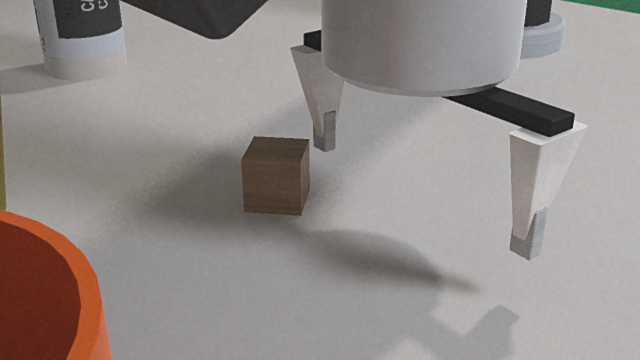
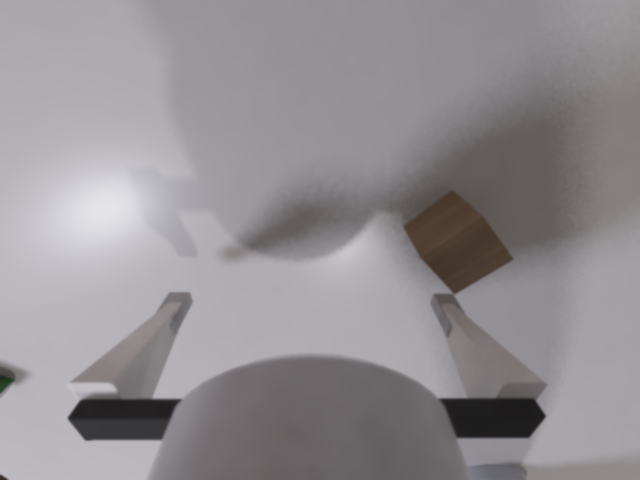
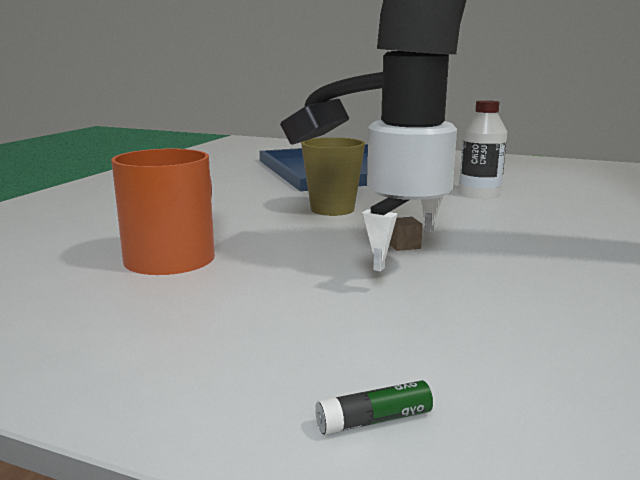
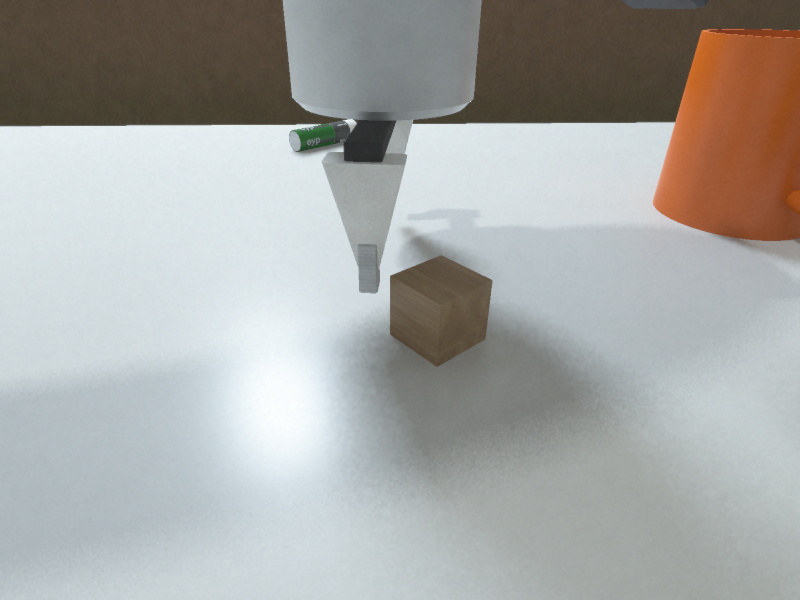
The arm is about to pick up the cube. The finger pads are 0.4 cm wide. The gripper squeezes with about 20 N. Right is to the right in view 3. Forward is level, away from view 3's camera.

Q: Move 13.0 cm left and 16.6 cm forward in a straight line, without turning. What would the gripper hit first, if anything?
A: The cube
